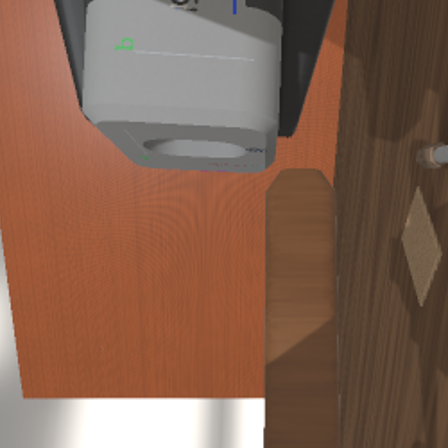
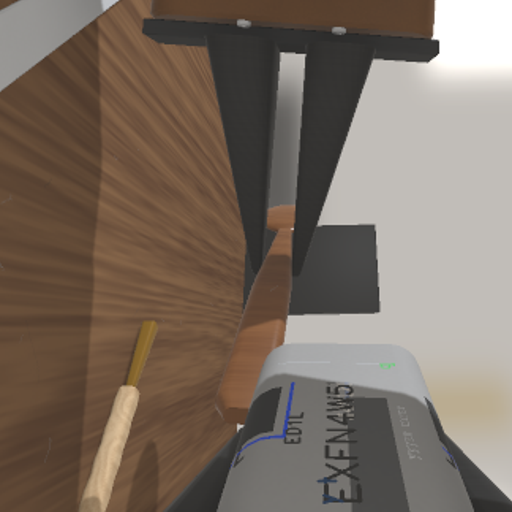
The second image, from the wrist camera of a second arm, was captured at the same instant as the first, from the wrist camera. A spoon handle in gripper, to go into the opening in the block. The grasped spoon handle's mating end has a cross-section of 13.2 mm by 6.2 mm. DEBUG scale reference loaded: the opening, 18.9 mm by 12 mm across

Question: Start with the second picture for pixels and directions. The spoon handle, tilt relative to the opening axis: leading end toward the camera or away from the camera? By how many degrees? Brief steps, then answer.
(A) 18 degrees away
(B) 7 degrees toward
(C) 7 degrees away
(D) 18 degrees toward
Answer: Leading end at (242, 416)
50 mm back along its center line: (268, 302)
If it were straight, that would be at (272, 323)
The difference has a component of 20.4 px toward the camera
At about 3.2 px/mm, that's 20.4 / 3.2 = 6.4 mm
Its tail end leans asin(6.4 / 50) = 7° that way, so its leading end points away from the camera
Answer: C

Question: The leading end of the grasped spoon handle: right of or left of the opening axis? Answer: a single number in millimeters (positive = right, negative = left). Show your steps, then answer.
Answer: Leading end at (242, 416), opening at (336, 424)
Gap along the axis ≈ 3.3 mm
Pushed straight in, it lands at (238, 425)
Its miss has a component of 95.8 px left
Scale that way ≈ 4.93 px/mm
Offset = 95.8 / 4.93 = 19.4 mm
Answer: -19.4

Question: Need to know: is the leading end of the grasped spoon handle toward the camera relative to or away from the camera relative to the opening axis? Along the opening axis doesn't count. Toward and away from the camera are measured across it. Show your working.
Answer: The second picture: leading end at (242, 416), opening at (336, 424)
The first picture: leading end at (300, 172), opening at (195, 148)
Let g be the gap along the axis, d the offset away from the second picture's camera, and s the offset to the right in the second picture
s ≈ -19.4 mm
In the second picture it looks 1.6 mm out along the axis: 0.51 g - 0.85 d - 0.15 s = 1.6
In the first picture it looks 2.6 mm out along the axis: 0.97 g + 0.23 d + 0.07 s = 2.6
Solving: g = 3.3 mm, d = 3.5 mm
Answer: away

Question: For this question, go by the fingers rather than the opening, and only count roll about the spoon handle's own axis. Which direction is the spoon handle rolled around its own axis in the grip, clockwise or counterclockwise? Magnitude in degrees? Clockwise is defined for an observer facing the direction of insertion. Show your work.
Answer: Across its leading end, its midline runs from (223, 415) to (260, 417)
Square in the fingers, that would run from (223, 415) to (260, 417)
So it's rolled about 0°
Answer: 0 degrees

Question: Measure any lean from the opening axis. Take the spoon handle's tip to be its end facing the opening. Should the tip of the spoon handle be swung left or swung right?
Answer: It should be swung left.

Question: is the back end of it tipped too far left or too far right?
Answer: left
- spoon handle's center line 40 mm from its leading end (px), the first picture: (301, 388)
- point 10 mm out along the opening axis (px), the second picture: (335, 397)
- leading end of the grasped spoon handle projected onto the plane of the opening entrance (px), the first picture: (301, 154)

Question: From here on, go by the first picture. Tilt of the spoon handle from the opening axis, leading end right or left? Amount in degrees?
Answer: left, 1 degree

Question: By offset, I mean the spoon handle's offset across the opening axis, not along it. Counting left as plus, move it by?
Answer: 19.7 mm

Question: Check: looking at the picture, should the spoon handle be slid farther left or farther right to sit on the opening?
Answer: Farther left
